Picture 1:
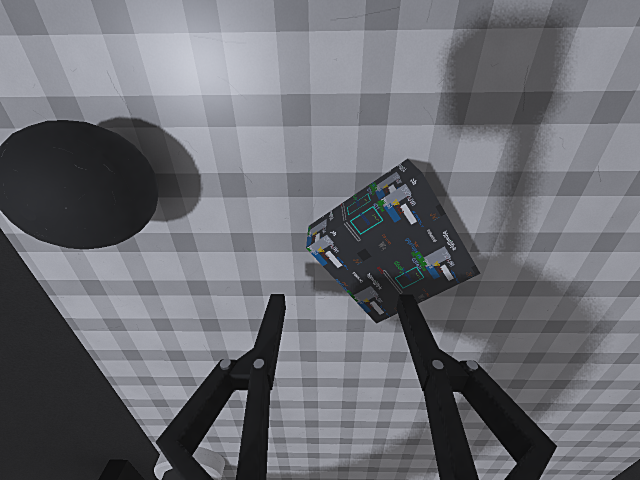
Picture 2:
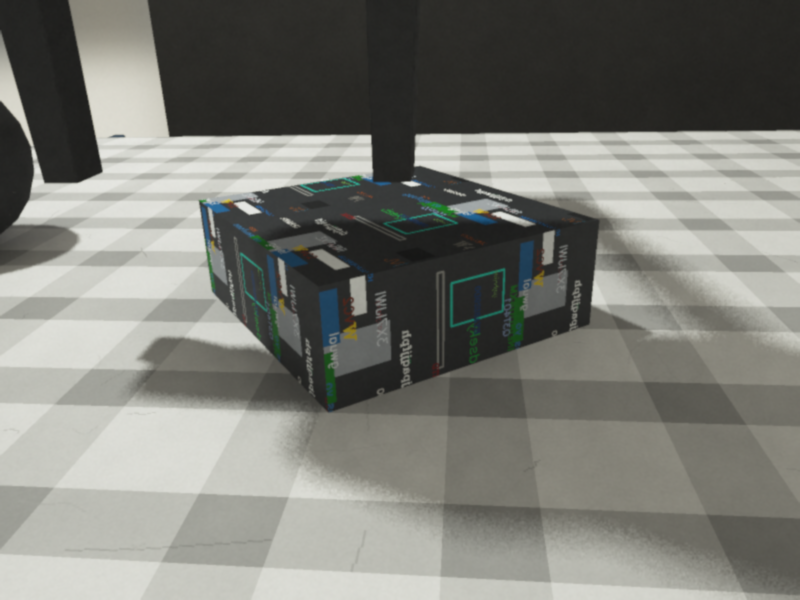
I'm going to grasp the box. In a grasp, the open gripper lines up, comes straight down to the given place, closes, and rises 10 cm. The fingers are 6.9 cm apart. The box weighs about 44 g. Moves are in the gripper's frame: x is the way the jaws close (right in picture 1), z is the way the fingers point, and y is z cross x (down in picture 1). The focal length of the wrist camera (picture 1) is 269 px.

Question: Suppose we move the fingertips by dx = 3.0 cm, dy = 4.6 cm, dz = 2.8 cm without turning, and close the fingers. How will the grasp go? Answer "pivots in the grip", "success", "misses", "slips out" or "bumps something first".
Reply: misses

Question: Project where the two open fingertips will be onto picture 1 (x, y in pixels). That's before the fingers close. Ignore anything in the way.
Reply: [331, 319] and [419, 320]

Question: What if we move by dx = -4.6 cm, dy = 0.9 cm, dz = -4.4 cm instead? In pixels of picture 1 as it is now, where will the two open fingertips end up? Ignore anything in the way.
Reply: [184, 377] and [322, 378]

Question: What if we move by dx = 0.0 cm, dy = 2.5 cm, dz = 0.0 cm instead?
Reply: [288, 329] and [392, 330]

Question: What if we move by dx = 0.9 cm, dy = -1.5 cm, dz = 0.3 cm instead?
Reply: [299, 279] and [416, 279]

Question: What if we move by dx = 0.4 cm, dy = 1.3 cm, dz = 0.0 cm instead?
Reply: [292, 317] and [400, 317]

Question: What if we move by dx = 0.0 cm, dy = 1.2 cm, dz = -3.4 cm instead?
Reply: [279, 364] and [409, 365]

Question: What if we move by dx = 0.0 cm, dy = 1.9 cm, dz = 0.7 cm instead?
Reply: [288, 314] and [391, 315]
